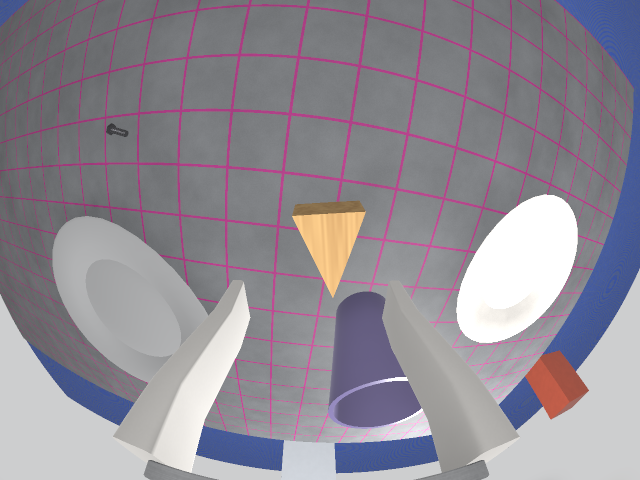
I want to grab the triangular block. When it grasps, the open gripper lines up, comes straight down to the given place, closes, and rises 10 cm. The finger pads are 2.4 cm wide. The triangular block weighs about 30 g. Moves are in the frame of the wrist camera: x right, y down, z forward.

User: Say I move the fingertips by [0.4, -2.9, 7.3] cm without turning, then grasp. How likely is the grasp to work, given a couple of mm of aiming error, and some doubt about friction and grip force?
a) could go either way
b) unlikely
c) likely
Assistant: c

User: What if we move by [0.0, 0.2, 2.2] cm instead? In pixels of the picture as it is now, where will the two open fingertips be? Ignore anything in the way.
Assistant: [257, 295] and [375, 296]

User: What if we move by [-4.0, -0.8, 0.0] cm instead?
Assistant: [175, 280] and [301, 285]
